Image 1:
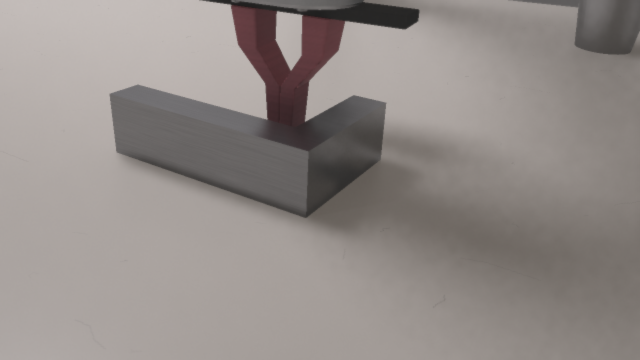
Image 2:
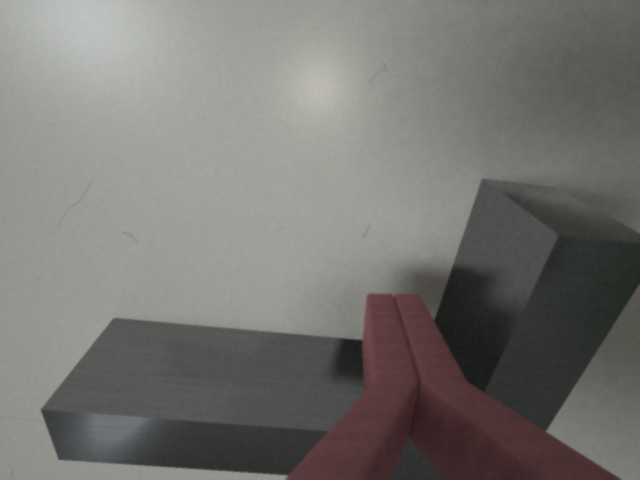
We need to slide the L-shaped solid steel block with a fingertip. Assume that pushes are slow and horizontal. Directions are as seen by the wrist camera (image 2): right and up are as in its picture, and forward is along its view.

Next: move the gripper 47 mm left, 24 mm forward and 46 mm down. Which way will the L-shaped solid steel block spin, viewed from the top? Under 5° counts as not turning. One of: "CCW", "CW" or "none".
CCW

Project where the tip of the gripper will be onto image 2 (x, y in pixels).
[230, 447]

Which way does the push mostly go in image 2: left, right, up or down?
left
